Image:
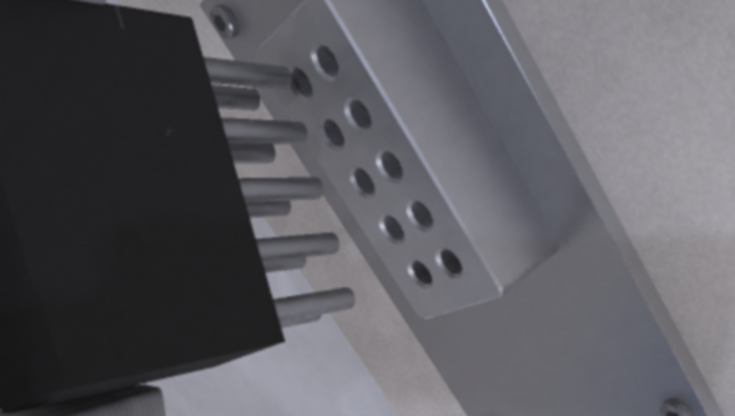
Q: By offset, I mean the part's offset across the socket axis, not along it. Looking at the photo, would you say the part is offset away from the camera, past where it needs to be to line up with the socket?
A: Yes
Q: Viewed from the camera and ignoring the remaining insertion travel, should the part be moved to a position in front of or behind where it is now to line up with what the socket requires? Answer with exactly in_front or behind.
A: in_front
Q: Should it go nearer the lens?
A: Yes
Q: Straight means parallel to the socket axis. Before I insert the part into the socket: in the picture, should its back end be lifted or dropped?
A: Dropped
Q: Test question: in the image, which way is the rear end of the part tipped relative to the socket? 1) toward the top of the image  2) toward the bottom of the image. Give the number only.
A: 1
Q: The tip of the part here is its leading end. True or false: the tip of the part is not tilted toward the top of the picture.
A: True
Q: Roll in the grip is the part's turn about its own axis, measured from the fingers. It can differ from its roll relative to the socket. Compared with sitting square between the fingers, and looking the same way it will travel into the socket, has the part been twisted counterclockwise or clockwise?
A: counterclockwise
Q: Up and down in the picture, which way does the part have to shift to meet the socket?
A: Down
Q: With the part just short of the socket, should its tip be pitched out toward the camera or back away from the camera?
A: Out toward the camera
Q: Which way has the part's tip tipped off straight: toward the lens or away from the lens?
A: Away from the lens, by 9°.
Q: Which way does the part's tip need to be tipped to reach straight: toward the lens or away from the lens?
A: Toward the lens, by 9°.
